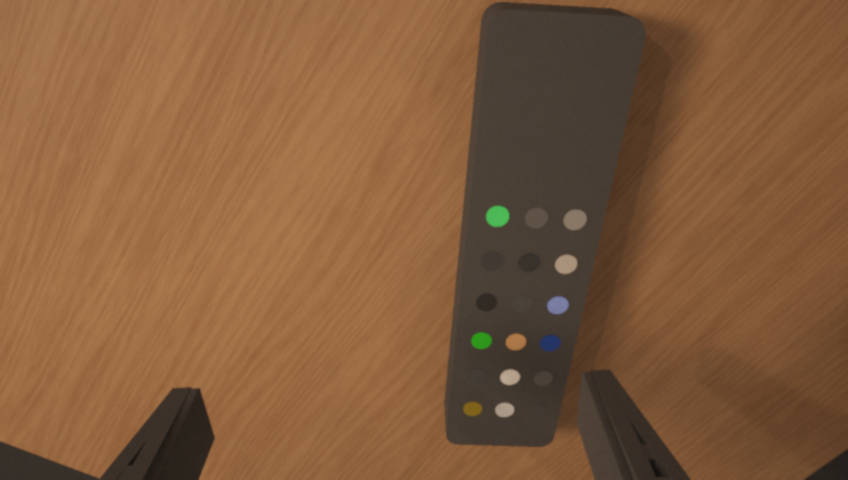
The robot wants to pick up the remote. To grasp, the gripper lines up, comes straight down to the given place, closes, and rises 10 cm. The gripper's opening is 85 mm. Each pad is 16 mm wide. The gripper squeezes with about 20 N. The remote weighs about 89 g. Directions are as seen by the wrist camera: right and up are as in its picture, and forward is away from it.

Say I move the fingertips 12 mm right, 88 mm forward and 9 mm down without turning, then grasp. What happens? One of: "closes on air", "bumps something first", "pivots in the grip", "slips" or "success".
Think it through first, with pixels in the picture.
Open fingertips: (325, 366) and (548, 357)
Their height above the table: 5 mm
Way in: a finger hits the remote at (558, 394).
Answer: bumps something first
